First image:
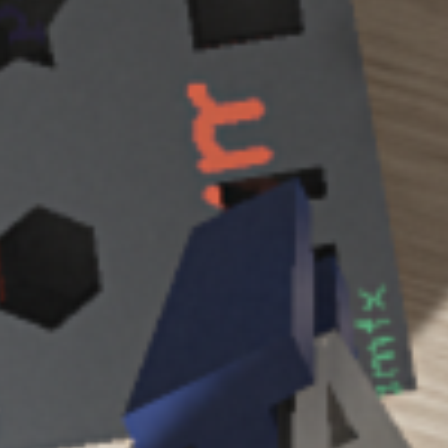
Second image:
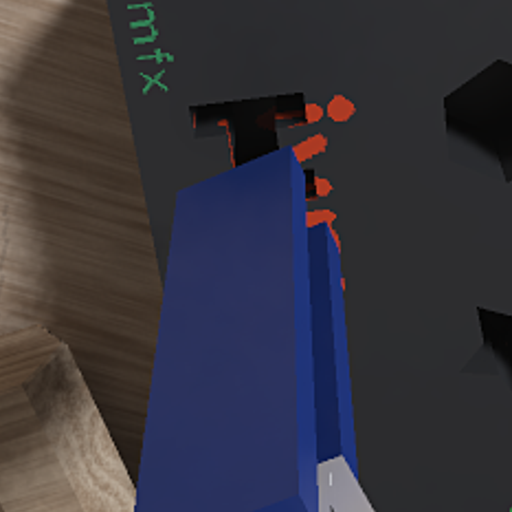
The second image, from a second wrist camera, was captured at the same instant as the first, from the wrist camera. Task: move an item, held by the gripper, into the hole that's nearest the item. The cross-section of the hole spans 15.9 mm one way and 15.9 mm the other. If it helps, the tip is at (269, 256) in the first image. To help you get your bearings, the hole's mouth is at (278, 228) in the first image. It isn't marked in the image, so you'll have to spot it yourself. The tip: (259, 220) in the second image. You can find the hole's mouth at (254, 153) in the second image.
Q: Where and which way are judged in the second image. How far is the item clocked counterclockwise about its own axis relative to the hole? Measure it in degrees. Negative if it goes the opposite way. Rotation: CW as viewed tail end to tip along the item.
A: 16
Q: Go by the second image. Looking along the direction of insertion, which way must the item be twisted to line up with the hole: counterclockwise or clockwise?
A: clockwise
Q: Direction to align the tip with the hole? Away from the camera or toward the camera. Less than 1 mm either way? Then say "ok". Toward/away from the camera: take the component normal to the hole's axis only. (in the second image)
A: ok
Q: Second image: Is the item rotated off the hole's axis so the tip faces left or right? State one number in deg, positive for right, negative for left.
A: 0
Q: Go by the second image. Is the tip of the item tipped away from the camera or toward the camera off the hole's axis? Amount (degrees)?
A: 0°
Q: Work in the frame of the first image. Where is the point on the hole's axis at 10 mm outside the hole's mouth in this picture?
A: (277, 242)
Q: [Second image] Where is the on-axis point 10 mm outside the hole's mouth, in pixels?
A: (253, 181)
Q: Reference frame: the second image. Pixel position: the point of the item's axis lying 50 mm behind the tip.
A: (255, 421)
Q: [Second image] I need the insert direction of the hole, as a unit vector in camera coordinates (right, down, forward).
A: [-0.04, -0.51, 0.86]
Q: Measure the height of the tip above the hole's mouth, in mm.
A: 22 mm
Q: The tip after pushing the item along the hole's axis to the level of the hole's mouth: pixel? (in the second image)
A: (260, 157)
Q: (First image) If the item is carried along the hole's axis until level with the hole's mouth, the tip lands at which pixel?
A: (273, 225)
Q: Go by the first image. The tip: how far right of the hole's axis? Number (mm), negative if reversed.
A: -1
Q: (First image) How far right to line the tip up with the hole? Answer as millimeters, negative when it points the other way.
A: 1
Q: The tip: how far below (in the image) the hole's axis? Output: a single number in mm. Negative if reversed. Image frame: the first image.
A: 0
